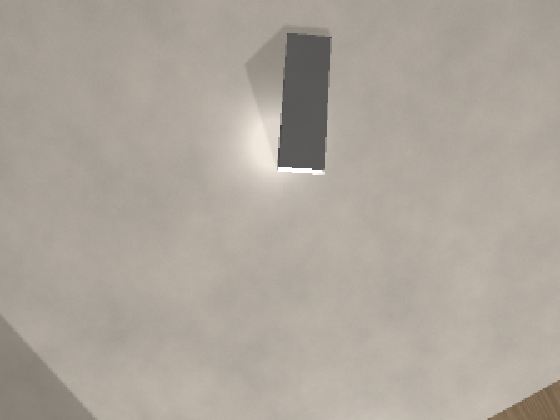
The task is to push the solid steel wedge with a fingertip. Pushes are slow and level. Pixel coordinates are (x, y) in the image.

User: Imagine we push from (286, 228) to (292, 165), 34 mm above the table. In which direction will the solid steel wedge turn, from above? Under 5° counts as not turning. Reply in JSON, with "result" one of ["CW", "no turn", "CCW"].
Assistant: {"result": "no turn"}
